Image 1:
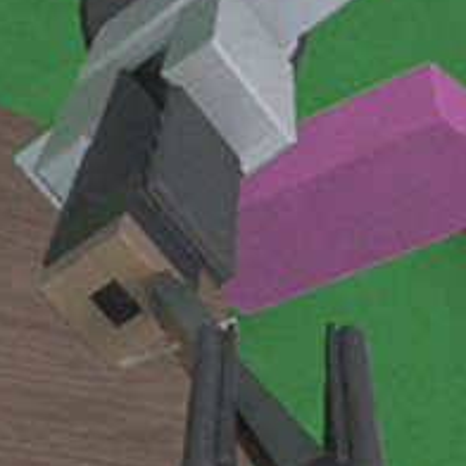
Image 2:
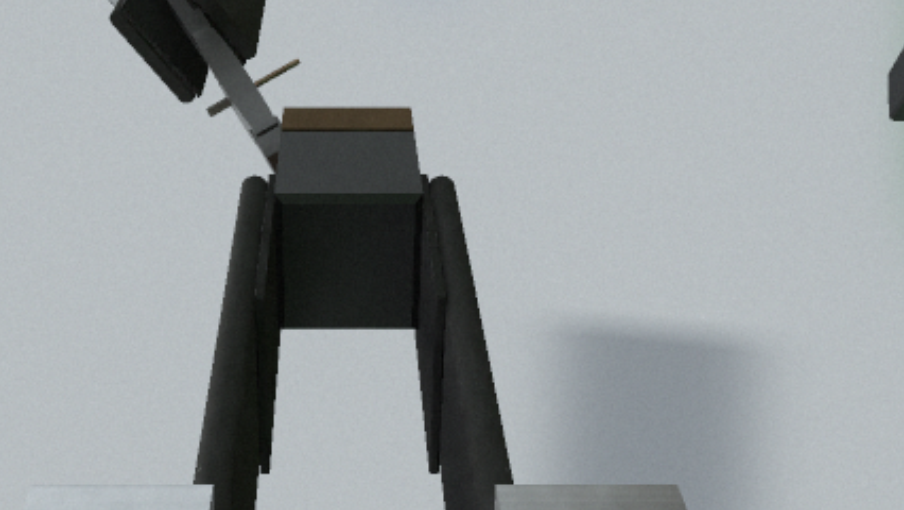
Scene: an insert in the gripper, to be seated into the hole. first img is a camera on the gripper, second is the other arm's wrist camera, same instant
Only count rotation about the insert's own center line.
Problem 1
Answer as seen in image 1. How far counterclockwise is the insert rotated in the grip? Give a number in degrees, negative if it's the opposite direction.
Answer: 15.0

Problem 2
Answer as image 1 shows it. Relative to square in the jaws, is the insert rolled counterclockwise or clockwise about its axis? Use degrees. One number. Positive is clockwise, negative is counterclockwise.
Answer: -15.0

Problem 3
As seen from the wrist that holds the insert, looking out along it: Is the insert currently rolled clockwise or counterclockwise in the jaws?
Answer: Counterclockwise

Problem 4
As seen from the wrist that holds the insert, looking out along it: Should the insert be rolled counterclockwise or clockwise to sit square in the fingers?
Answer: Clockwise
